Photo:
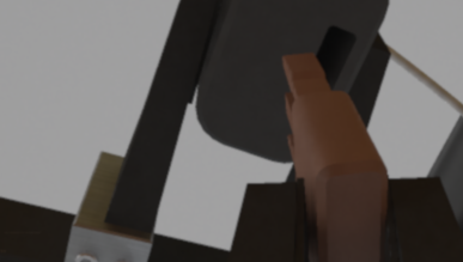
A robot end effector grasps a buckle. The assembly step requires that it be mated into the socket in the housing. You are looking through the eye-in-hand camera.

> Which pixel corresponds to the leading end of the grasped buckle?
(300, 100)
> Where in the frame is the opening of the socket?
(323, 75)
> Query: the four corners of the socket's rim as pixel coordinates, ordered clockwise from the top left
(330, 23), (358, 35), (316, 123), (289, 113)
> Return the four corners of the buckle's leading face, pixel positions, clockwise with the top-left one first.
(282, 55), (314, 52), (317, 140), (288, 143)
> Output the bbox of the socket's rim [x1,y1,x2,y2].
[289, 23, 358, 123]
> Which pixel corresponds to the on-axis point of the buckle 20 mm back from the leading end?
(320, 153)
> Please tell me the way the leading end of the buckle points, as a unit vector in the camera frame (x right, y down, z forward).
[-0.15, -0.55, 0.82]
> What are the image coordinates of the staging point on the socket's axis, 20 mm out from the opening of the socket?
(337, 118)
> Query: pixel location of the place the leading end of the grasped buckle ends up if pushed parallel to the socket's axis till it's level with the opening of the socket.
(295, 78)
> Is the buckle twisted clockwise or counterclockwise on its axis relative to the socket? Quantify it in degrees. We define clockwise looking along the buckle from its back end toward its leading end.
27° counterclockwise
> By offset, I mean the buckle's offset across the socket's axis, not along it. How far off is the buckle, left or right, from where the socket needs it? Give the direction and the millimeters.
5 mm left
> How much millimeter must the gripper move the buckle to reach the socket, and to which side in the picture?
5 mm to the right
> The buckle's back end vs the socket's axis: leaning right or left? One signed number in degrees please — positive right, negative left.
3
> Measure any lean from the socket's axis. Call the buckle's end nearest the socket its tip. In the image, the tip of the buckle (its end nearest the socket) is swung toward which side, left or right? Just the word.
left
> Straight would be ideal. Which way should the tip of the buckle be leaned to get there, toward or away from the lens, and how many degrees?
Away from the lens, 3°
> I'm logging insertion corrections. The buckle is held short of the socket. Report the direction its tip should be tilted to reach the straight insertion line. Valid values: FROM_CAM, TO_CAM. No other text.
FROM_CAM
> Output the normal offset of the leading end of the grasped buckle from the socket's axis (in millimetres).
5
